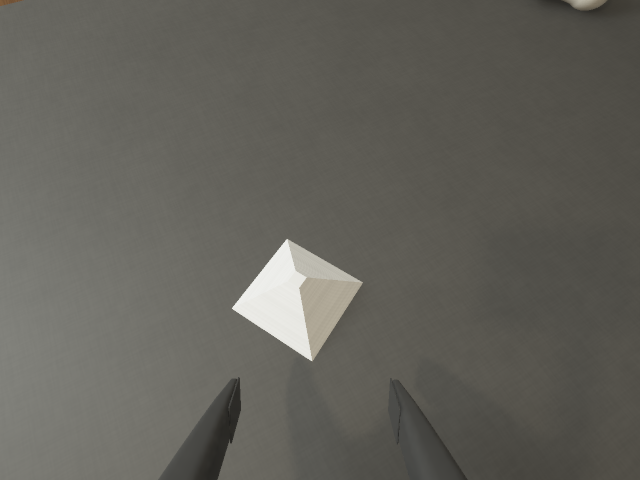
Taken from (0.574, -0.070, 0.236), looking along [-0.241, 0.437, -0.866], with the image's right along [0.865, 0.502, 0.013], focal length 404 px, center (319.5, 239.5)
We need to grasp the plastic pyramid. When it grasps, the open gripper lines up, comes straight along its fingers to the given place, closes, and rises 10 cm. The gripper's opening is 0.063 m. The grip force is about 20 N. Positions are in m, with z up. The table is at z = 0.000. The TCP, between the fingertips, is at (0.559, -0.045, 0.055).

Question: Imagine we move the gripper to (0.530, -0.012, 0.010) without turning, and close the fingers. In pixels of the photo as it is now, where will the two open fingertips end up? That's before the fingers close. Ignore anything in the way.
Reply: (244, 326) and (354, 327)

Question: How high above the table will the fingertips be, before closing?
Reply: 0.010 m

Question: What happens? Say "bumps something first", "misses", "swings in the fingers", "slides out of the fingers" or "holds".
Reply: slides out of the fingers

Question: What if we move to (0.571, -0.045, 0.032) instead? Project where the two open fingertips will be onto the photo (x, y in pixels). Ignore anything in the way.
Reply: (269, 415) and (404, 416)

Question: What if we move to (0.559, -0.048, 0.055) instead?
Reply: (236, 399) and (386, 400)

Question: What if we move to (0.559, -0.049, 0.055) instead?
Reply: (235, 401) and (385, 402)

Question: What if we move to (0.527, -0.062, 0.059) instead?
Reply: (150, 387) and (302, 388)
